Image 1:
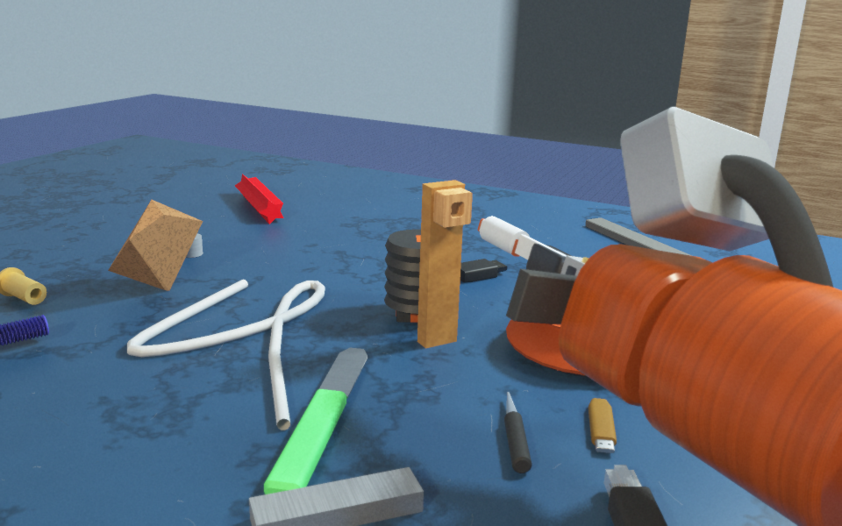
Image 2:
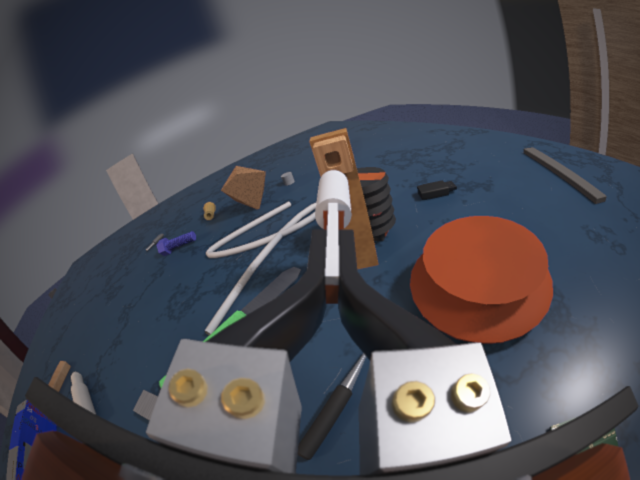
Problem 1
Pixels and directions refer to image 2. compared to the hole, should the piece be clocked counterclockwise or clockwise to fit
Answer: counterclockwise
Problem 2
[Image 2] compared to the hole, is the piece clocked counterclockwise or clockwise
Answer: clockwise
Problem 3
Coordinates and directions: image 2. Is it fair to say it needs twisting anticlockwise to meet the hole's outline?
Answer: Yes
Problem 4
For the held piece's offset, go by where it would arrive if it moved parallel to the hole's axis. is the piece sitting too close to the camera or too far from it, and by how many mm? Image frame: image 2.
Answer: too far from the camera, 1.3 mm
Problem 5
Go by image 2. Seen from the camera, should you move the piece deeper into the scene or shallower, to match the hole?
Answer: Shallower
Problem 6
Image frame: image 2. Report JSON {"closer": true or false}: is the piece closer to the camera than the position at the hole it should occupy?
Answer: {"closer": false}
